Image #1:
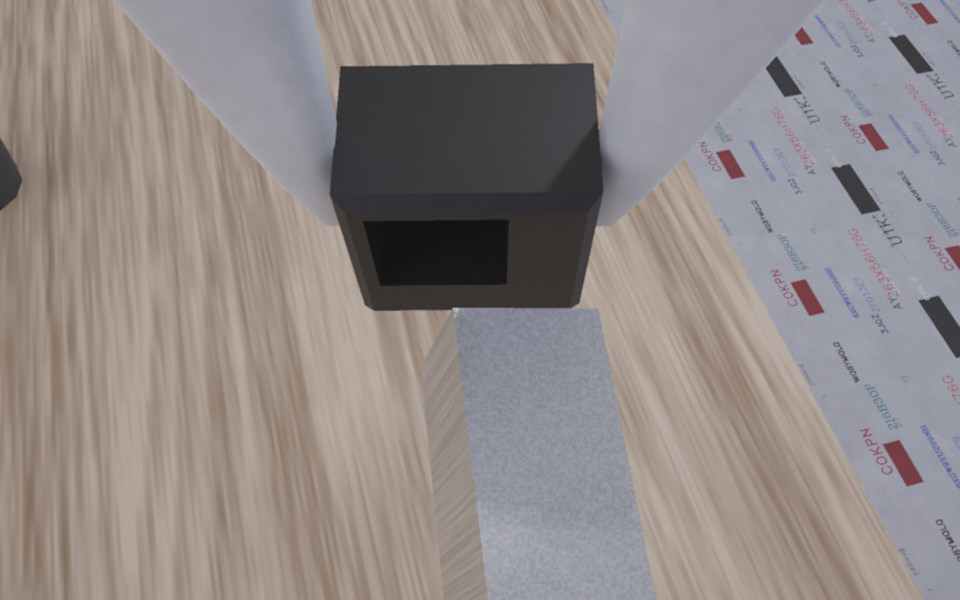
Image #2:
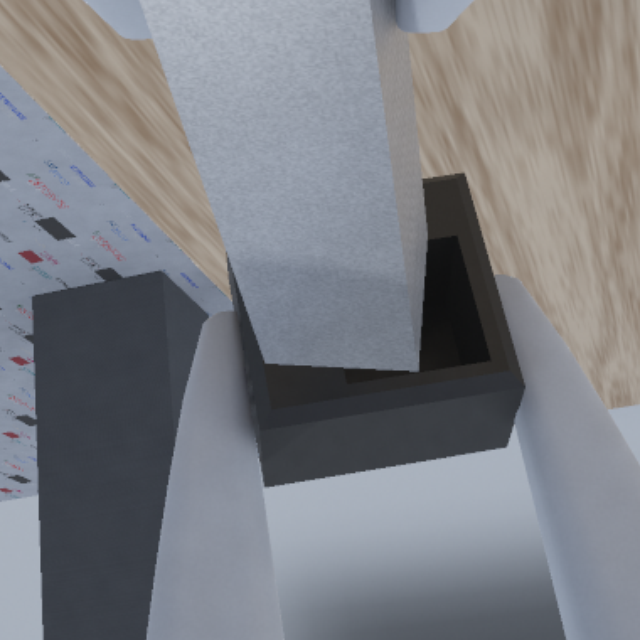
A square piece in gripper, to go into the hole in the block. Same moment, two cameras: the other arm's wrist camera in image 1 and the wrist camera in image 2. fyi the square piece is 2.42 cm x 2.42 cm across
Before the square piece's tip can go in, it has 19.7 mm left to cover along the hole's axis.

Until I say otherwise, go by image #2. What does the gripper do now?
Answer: Swing the square piece's rear end 7° right, pivoting on its tip. Twist it 16° counterclockwise, as seen from its rear end. Shift the square piece 9 mm right and 9 mm away from the camera. Then push it straight in.
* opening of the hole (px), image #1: (439, 255)
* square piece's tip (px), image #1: (505, 339)
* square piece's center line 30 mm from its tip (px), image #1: (531, 517)
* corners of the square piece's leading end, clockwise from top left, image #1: (452, 308), (598, 308), (548, 364), (420, 366)
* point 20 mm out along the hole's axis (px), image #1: (438, 355)
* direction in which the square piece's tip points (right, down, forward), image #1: [-0.12, -0.90, 0.42]
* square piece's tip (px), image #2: (347, 298)
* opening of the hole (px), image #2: (403, 307)
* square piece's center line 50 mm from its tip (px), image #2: (312, 129)
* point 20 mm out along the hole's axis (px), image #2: (410, 251)
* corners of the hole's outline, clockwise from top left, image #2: (319, 256), (457, 235), (491, 360), (346, 384)
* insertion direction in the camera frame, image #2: [0.02, 0.54, 0.84]
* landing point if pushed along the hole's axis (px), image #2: (345, 350)
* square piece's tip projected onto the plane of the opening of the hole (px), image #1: (503, 237)
